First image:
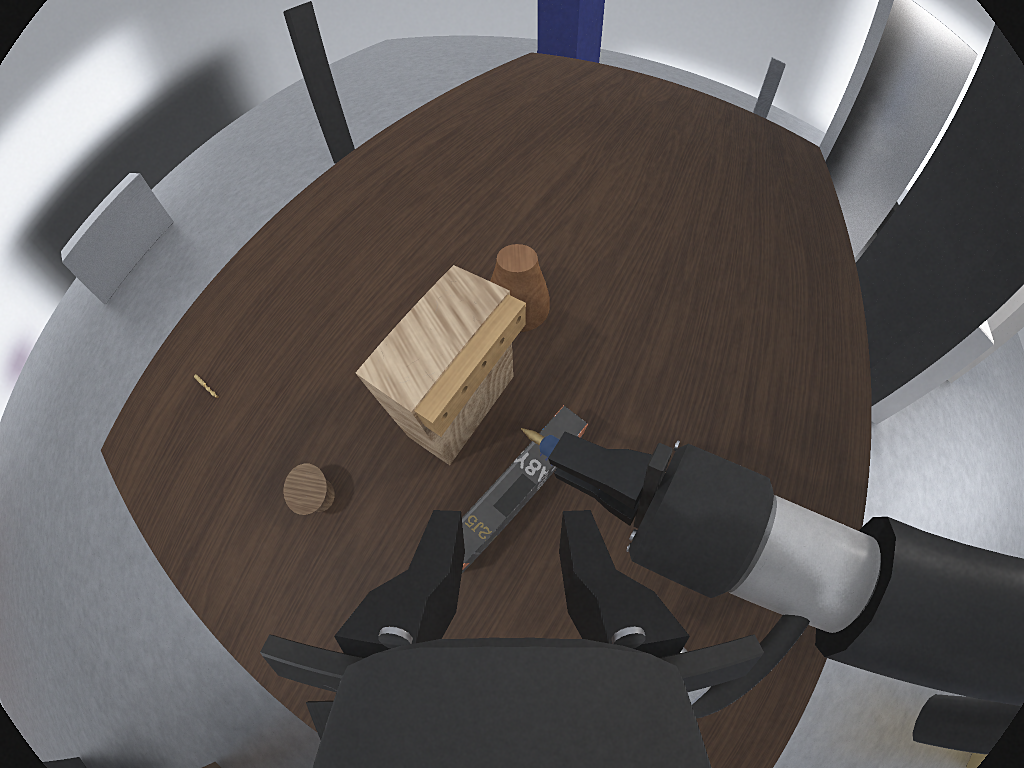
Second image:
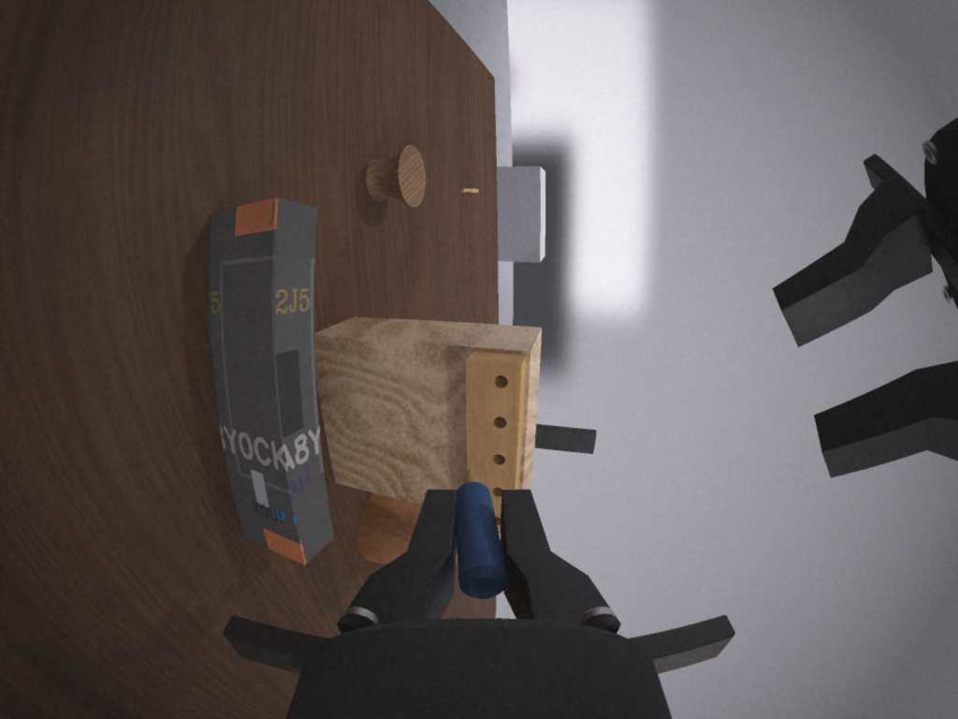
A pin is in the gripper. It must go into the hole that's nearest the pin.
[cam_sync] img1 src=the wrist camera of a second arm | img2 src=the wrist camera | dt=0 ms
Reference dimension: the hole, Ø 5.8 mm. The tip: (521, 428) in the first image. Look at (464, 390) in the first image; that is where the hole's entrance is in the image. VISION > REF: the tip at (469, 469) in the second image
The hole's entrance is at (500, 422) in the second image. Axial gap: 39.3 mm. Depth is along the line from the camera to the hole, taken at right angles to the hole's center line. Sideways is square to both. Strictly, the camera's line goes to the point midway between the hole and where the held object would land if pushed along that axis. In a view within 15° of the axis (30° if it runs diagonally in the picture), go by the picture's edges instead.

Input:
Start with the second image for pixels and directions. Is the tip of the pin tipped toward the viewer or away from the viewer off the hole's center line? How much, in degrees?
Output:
14 degrees away
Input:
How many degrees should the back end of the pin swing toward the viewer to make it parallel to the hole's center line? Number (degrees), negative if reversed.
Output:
-14
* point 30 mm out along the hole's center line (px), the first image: (508, 416)
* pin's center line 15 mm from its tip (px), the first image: (542, 441)
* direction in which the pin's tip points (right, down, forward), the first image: [-0.71, -0.39, 0.58]
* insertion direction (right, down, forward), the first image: [-0.84, -0.48, 0.26]
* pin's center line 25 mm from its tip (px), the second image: (474, 509)
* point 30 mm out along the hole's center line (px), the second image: (482, 459)
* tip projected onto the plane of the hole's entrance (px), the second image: (494, 419)
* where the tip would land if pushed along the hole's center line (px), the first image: (463, 393)
